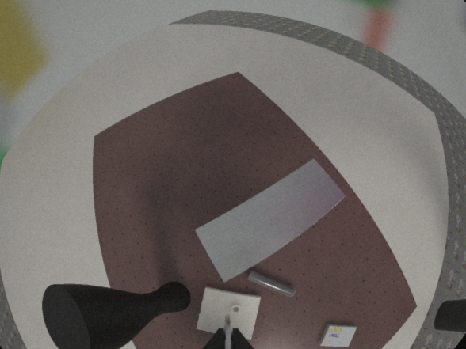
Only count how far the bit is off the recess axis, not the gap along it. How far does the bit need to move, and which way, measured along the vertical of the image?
3.2 mm toward the bottom
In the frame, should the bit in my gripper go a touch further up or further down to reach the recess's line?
down
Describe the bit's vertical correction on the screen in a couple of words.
Move it down
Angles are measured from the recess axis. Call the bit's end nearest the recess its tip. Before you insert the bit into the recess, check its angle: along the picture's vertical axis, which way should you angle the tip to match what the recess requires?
Up
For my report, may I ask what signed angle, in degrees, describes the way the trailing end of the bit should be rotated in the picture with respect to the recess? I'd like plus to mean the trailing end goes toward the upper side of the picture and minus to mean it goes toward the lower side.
-2°
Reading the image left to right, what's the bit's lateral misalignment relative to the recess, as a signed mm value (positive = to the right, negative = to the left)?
-4.1 mm
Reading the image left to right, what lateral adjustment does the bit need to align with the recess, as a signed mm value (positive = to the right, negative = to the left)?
+4.1 mm
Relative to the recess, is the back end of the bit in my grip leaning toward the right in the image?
Yes
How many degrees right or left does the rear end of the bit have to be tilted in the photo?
5° left.
